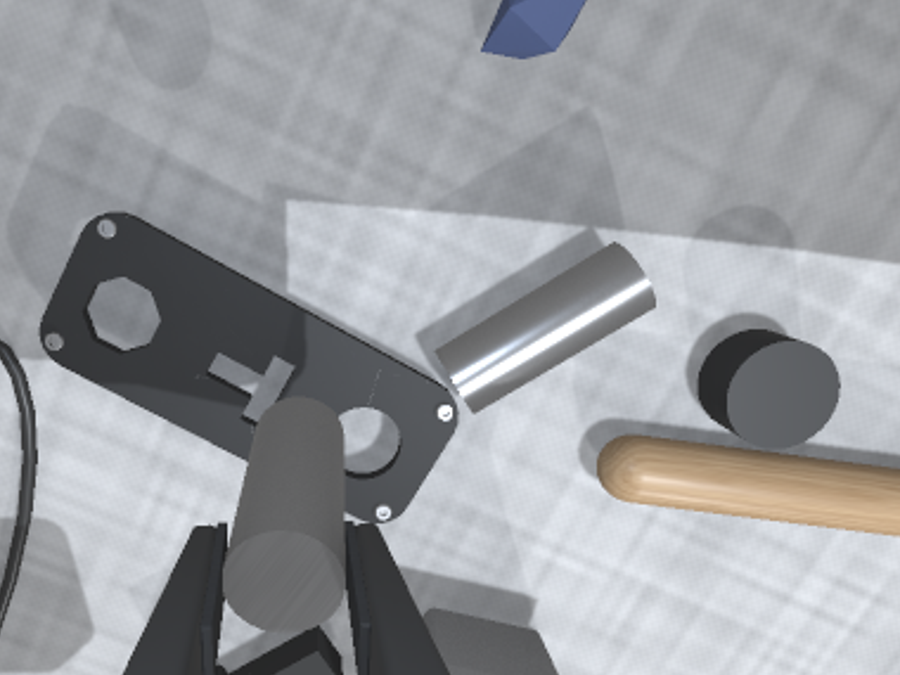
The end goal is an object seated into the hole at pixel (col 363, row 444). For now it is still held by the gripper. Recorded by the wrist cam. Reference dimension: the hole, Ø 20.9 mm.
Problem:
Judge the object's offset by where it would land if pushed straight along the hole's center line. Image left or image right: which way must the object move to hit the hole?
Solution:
Image right

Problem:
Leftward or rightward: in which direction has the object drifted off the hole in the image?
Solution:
Leftward

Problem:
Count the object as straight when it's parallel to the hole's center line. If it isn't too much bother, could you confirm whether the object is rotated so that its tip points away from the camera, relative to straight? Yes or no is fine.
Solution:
No

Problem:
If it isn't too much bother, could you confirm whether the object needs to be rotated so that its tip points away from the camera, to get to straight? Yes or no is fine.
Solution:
Yes

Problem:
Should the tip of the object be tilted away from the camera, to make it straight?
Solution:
Yes

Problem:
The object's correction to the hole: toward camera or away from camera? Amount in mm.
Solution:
Away from camera, 13.2 mm.

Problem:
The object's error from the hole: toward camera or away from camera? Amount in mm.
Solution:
Toward camera, 13.2 mm.

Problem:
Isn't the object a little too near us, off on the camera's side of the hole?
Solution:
Yes
